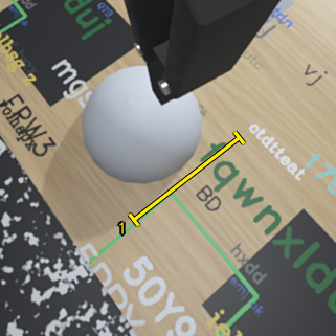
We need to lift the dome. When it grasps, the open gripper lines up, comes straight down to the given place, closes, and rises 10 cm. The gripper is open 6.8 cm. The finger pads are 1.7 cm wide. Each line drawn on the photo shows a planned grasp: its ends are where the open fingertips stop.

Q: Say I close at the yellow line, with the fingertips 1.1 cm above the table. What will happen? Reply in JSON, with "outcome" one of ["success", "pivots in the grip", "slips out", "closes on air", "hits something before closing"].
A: {"outcome": "closes on air"}
